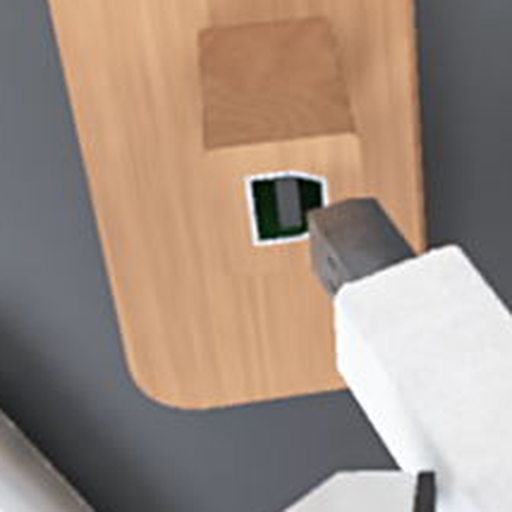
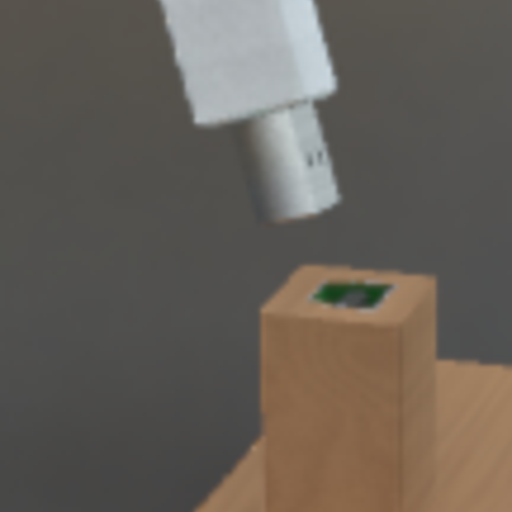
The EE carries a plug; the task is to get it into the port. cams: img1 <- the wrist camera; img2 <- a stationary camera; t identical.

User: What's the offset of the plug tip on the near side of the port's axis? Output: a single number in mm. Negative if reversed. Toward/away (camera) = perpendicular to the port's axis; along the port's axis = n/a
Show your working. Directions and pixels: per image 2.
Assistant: Image 2: tip at [298, 216], port at [350, 294]
Image 1: tip at [341, 227], port at [289, 206]
Let g be the gap along the axis, d the offset away from image 2's camera, and s the offset to the right in image 2
s ≈ -5.6 mm
In image 2 it looks 8.7 mm out along the axis: 0.94 g + 0.34 d = 8.7
In image 1 it looks 2.8 mm out along the axis: 0.57 g + 0.79 d + 0.23 s = 2.8
Solving: g = 10.0 mm, d = -2.0 mm
Answer: 2.0
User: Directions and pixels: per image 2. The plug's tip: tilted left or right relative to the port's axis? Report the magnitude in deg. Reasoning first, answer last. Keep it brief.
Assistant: Tip at [298, 216]
20 mm back along its center line: [248, 40]
If it were straight, that would be at [296, 40]
The difference has a component of 48.8 px left
At about 9.41 px/mm, that's 48.8 / 9.41 = 5.2 mm
Its back end leans asin(5.2 / 20) = 15° that way, so its tip points right
Answer: right, 15°
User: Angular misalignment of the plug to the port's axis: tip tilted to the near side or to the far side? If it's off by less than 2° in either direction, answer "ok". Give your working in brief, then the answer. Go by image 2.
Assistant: If it were straight, the plug would be seen about 72° from end-on
It's seen about 86° from end-on
Its back end leans 86 - 72 = 14° to the far side, so its tip points to the near side
Answer: near side
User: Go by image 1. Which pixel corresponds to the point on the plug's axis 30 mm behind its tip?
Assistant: [491, 441]
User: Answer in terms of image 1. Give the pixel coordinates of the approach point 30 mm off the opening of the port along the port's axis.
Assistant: [316, 395]
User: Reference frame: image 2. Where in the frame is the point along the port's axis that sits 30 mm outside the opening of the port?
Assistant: [349, 36]
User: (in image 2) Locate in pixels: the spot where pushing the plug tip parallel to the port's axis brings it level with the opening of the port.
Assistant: [299, 301]
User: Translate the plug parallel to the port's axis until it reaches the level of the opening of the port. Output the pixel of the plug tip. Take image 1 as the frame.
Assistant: [331, 174]
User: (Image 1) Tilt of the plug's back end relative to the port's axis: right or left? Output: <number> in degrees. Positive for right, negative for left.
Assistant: 18
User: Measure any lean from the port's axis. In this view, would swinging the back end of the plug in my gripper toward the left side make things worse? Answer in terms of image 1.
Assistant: No
